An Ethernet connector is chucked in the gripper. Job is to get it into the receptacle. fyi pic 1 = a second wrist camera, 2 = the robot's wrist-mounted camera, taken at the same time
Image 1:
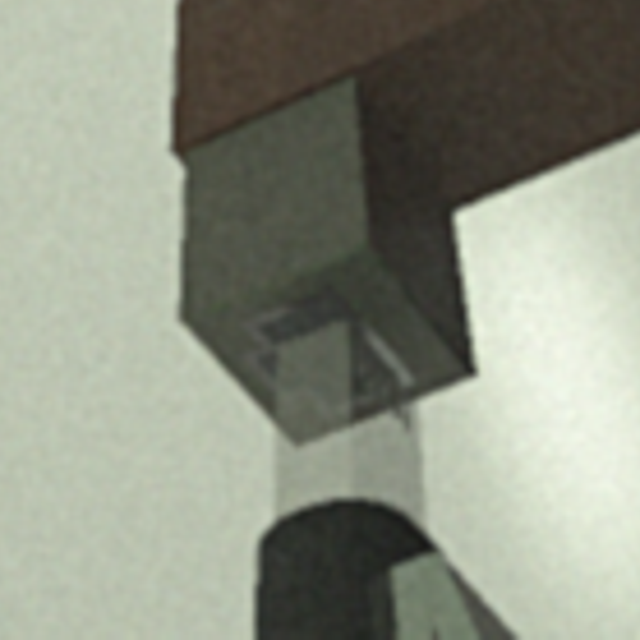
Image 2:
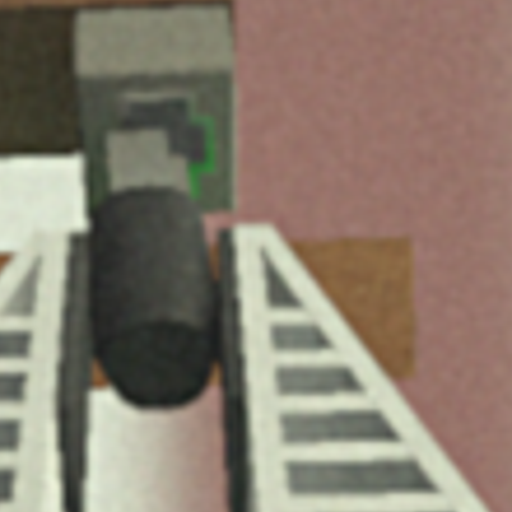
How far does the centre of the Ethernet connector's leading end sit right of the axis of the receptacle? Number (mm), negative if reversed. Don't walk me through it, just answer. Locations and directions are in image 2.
-2.6
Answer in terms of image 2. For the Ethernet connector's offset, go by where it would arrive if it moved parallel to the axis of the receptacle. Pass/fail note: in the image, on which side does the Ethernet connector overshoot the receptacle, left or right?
Left
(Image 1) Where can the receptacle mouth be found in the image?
(329, 352)
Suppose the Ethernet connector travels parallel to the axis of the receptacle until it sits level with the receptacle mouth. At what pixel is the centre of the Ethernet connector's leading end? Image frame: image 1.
(346, 329)
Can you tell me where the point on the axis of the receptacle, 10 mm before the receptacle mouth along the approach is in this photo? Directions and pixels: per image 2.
(160, 185)
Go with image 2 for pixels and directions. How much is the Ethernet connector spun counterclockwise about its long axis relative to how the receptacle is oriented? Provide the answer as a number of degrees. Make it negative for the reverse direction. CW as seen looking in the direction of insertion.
0
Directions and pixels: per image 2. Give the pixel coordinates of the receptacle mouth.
(158, 145)
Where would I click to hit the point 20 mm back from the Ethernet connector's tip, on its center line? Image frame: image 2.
(148, 263)
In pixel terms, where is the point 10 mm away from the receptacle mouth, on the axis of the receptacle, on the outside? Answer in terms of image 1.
(336, 463)
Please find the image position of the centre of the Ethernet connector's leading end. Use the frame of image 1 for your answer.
(349, 372)
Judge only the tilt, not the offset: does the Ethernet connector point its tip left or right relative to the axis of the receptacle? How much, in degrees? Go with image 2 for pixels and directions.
2° left
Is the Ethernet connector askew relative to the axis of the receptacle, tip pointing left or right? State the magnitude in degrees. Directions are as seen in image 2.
2° left
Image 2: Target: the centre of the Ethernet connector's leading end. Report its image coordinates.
(137, 175)
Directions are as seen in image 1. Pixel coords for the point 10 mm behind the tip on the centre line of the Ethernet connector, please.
(351, 490)
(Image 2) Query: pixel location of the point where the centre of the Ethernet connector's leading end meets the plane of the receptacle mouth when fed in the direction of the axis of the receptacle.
(136, 159)
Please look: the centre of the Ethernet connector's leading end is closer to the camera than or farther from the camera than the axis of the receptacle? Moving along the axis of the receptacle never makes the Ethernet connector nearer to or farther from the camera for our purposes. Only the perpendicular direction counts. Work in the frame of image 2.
Farther
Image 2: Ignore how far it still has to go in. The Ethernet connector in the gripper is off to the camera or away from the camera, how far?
Away from the camera, 1.7 mm.
